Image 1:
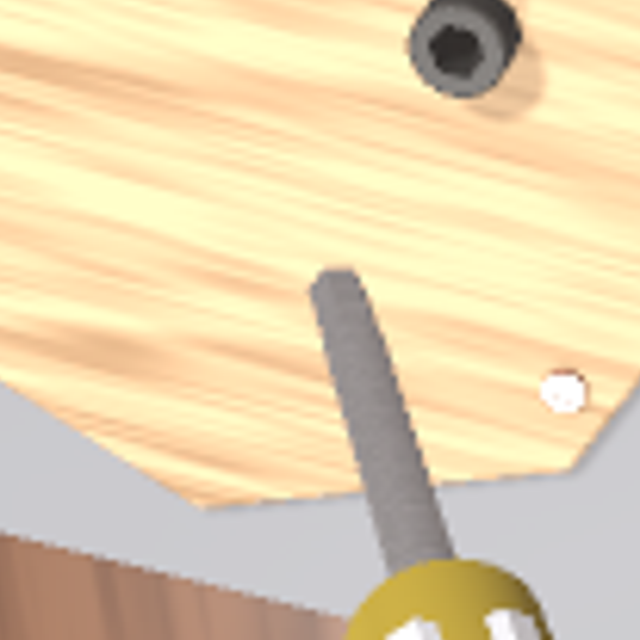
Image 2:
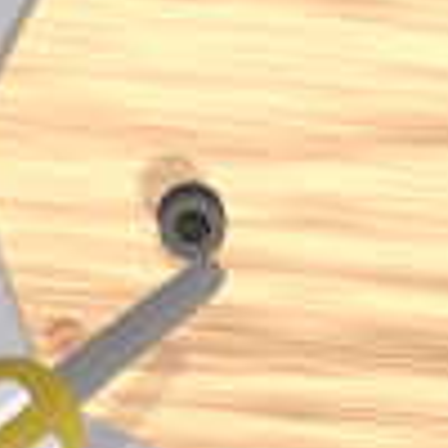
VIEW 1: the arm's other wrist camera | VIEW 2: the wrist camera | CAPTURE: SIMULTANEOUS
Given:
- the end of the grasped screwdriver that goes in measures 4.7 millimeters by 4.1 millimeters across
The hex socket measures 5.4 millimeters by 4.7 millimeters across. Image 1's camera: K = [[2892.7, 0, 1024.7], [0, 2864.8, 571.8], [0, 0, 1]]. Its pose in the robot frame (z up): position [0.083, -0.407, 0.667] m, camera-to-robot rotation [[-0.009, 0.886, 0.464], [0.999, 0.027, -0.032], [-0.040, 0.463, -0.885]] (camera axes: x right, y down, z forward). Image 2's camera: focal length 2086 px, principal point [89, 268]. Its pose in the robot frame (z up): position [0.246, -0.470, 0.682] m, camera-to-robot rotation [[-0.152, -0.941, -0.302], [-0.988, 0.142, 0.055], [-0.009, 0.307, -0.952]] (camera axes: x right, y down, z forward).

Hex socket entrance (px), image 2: [192, 228]
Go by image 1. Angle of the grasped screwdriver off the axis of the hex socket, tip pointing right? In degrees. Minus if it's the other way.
-21
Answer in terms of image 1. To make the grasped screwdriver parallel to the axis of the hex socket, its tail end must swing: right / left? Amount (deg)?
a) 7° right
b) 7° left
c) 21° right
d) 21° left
d
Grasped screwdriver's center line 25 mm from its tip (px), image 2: [130, 336]
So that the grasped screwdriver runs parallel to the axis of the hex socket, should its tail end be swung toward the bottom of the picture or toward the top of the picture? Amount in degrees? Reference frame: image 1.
Up, 5°
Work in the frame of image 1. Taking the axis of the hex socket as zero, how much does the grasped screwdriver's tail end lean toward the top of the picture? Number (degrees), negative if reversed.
-5
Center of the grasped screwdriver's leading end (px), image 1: [336, 289]
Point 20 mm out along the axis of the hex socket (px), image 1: [406, 121]
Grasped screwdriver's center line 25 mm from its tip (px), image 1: [382, 436]
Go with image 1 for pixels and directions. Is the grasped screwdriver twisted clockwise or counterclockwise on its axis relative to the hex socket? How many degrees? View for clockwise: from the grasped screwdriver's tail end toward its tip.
Hard to tell from this view: probably between 13° clockwise and 17° counterclockwise. A closer look or another angle would help.
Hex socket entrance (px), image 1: [456, 52]
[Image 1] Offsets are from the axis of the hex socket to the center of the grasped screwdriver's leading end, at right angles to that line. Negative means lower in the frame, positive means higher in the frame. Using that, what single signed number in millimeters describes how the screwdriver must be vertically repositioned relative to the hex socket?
+6.8 mm
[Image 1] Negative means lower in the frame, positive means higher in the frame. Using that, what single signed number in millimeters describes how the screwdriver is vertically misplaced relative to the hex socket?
-6.8 mm
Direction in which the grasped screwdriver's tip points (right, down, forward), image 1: [-0.32, -0.52, 0.79]
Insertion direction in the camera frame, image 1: [0.04, -0.46, 0.89]
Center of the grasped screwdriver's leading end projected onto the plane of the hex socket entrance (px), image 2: [194, 178]
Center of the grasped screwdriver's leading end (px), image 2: [208, 274]
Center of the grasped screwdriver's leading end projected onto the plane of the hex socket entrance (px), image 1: [449, 122]
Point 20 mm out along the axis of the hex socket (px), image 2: [198, 273]
